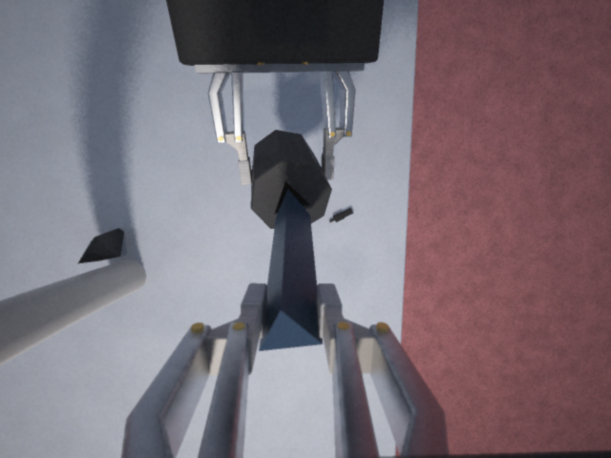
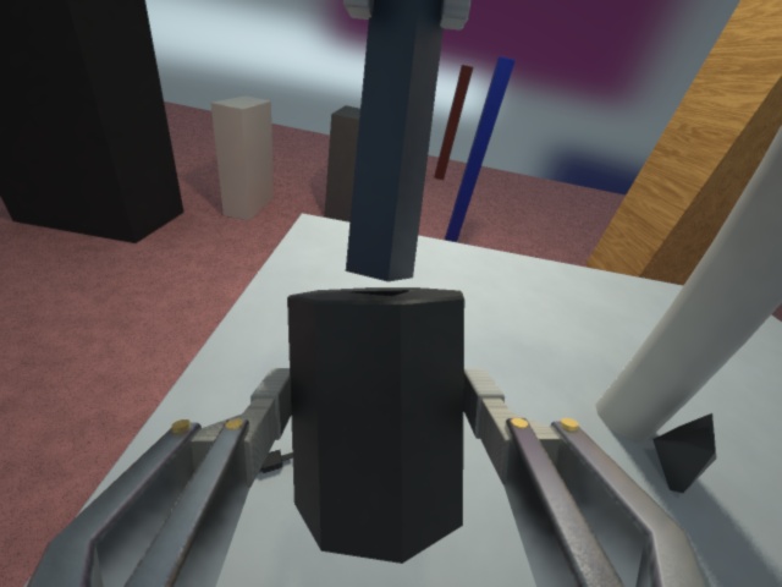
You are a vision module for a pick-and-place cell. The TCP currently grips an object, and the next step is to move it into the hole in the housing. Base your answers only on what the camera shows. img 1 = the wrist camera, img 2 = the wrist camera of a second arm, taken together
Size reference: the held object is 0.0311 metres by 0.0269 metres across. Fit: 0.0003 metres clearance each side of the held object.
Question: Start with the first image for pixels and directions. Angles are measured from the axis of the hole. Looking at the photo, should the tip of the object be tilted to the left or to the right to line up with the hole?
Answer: To the left.
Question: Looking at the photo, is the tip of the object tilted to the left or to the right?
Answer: To the right.
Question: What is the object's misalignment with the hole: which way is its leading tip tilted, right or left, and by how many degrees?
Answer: Right, 6 degrees
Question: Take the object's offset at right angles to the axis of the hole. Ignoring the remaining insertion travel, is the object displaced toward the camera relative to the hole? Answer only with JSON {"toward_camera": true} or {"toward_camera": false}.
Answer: {"toward_camera": false}
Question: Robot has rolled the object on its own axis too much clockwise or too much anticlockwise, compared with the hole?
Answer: clockwise
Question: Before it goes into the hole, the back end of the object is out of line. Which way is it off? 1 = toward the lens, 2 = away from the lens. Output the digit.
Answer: 1
